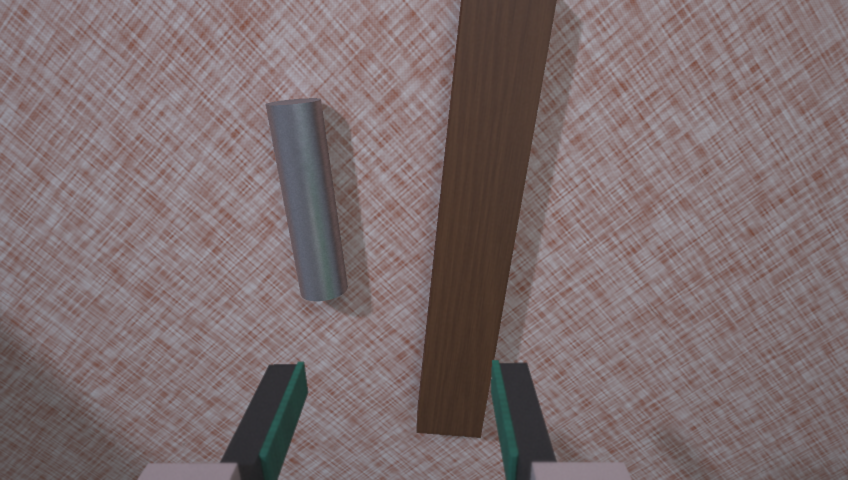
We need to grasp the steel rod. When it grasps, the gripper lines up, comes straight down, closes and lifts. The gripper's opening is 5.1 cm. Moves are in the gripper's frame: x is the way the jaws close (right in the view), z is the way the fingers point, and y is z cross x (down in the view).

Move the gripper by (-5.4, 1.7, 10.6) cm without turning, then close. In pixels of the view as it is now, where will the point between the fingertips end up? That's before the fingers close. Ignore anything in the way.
(304, 267)

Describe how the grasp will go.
The fingers miss it, and close on air.
